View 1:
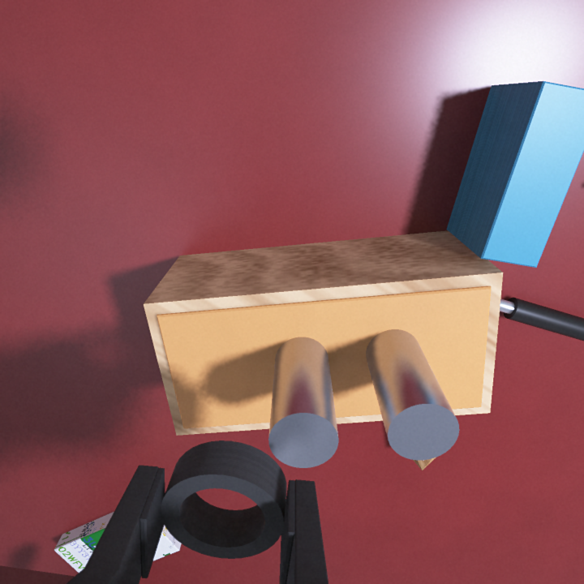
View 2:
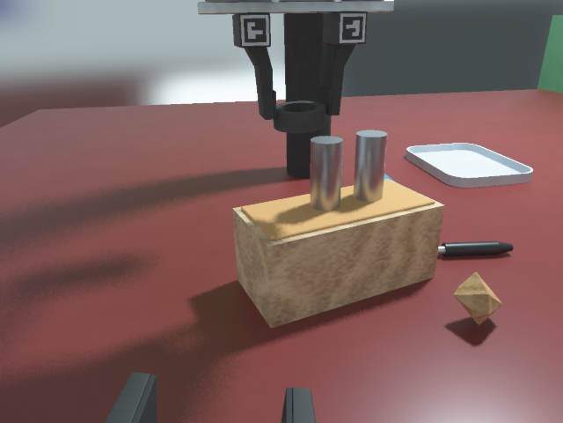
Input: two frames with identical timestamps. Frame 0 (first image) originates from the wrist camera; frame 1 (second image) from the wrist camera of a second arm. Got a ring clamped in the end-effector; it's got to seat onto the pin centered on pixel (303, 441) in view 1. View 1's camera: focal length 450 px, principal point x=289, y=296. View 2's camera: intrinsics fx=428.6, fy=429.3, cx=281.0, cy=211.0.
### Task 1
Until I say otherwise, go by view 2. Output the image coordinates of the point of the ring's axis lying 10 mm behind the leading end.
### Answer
x=299, y=110
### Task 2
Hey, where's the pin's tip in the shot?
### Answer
x=326, y=139
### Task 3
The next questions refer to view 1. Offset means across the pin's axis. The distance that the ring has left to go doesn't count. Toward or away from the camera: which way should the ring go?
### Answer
Toward the camera
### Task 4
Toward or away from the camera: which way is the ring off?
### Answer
Away from the camera
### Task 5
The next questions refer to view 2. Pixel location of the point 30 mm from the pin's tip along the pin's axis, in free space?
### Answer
x=327, y=93
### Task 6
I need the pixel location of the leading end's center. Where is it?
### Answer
x=299, y=125
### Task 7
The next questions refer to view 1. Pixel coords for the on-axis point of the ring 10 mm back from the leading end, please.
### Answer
x=223, y=513
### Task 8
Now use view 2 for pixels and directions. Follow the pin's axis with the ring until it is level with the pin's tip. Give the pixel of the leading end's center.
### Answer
x=299, y=144
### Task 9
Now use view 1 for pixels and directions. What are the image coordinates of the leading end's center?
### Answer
x=230, y=482
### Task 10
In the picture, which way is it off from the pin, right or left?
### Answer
left
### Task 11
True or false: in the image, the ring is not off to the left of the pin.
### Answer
False
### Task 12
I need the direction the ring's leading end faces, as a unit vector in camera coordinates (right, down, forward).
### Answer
[0.06, -0.44, 0.89]
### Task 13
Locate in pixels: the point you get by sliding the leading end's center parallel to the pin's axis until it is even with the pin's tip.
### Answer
x=235, y=452
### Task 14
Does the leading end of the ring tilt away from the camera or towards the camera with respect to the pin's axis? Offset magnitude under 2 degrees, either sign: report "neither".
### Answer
Towards
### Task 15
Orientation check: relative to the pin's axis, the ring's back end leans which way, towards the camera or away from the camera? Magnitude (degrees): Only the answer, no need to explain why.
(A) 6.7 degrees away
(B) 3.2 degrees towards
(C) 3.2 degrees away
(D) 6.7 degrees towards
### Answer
C
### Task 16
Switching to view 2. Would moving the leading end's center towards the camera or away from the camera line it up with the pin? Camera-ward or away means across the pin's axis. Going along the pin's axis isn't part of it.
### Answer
Away
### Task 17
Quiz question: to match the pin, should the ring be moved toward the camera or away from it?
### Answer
Away from it
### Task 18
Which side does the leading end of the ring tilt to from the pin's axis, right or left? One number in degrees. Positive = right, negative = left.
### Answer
+1.4
